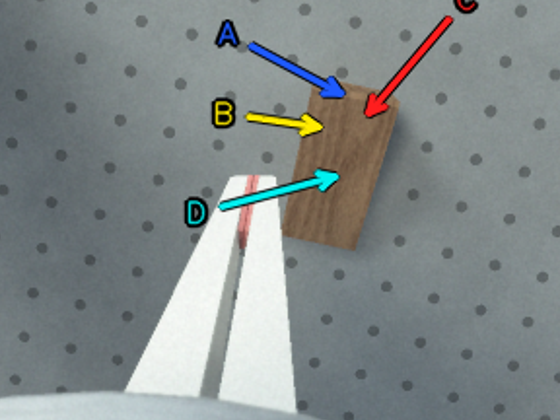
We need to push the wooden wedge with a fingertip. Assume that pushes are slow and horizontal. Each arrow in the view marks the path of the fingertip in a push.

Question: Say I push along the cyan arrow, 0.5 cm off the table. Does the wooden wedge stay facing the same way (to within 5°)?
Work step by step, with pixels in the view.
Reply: The push goes from (221, 206) to (334, 176).
In the view, it goes mostly right.
The center of mass is at (340, 148).
The push's line passes below the center of mass.
Pushing right, below the center of mass, turns it counterclockwise.
Answer: No.
